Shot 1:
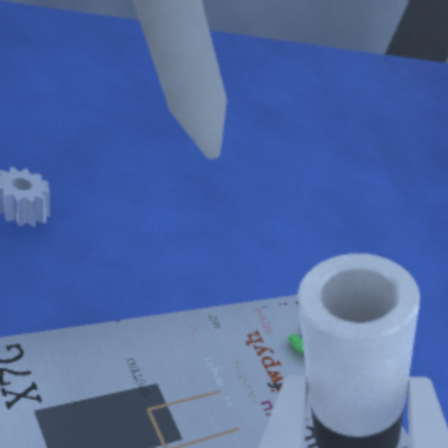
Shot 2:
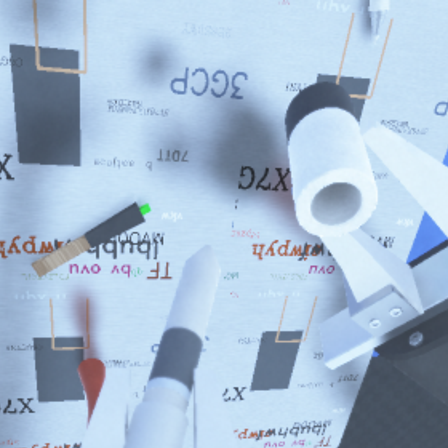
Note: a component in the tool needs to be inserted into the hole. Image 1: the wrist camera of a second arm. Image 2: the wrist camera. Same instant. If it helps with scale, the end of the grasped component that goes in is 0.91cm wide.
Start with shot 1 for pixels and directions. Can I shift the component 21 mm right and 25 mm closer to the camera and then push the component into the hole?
No. Tilt the component's tail end 4° right and 8° closer to the camera, pivoting on its leading end. Then make that move, and guide it straight in.
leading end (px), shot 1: (213, 155)
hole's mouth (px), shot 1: (358, 292)
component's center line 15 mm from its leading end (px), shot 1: (183, 55)
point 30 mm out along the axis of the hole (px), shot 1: (360, 108)
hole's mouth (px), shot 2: (336, 205)
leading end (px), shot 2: (208, 248)
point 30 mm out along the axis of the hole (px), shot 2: (352, 288)
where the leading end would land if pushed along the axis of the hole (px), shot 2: (209, 221)
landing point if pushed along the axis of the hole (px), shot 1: (226, 211)
